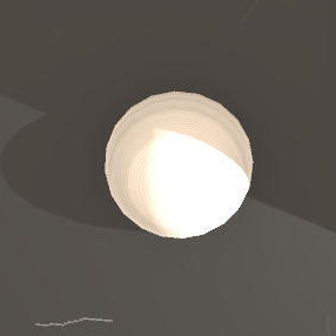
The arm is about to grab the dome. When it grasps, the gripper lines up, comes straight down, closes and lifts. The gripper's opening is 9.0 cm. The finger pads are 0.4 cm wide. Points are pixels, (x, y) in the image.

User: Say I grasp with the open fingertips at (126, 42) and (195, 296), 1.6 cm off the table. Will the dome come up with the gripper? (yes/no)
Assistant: no
